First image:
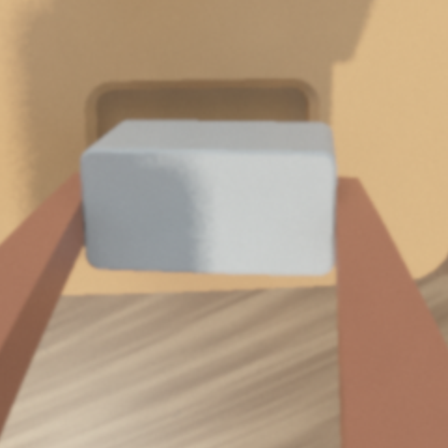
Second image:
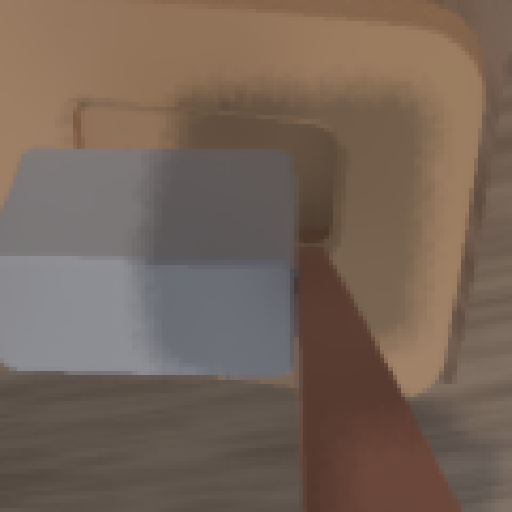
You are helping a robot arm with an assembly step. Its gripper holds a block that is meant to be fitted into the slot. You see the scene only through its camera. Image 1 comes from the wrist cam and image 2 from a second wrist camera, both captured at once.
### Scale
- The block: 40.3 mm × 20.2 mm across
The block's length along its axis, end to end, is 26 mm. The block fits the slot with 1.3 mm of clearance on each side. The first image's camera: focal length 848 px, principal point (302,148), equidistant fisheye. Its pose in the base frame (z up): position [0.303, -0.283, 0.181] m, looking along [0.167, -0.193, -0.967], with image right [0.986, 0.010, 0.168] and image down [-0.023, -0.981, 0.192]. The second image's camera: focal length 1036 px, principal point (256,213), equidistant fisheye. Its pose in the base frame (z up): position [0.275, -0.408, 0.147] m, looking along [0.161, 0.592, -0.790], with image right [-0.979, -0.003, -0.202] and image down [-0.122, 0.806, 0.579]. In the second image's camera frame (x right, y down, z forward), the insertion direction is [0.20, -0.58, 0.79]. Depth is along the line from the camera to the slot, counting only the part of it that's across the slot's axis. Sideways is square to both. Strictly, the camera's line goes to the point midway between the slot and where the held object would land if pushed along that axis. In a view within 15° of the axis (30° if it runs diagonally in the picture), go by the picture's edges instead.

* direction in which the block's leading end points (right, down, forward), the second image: [0.02, -0.58, 0.81]
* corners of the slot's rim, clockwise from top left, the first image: (93,91), (310,88), (309,199), (98,205)
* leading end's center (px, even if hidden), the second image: (158,204)
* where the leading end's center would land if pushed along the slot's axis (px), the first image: (219,161)
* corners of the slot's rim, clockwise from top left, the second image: (65,105), (335,134), (328,253), (79,220)
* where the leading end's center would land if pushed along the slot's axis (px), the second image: (179,162)
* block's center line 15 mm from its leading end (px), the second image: (148,266)
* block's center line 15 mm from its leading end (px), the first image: (214,194)
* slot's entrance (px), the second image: (198,180)
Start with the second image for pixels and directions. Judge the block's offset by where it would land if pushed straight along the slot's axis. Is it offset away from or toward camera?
Toward
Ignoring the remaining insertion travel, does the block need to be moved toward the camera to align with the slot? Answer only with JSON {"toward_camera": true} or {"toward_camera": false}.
{"toward_camera": false}
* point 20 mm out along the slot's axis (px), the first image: (210,168)
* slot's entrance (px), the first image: (203,146)
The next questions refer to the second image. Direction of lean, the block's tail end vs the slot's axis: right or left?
right
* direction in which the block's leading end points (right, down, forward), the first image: [0.02, -0.20, 0.98]
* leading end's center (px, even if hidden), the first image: (224,174)
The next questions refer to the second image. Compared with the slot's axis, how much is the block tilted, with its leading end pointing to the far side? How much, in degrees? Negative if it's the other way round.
5
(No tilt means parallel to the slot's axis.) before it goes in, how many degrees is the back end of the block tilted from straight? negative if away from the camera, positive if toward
+5°
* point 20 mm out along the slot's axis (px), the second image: (164,257)
